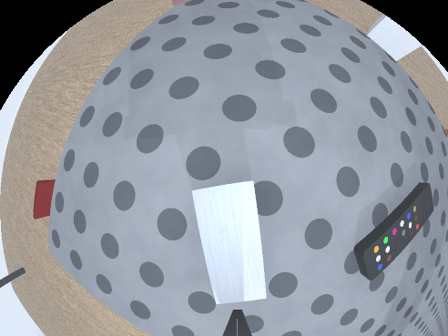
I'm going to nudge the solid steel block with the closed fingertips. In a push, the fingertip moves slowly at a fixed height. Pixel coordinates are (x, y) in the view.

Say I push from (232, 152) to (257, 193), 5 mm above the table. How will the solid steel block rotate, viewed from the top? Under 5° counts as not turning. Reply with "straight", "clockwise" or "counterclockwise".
clockwise
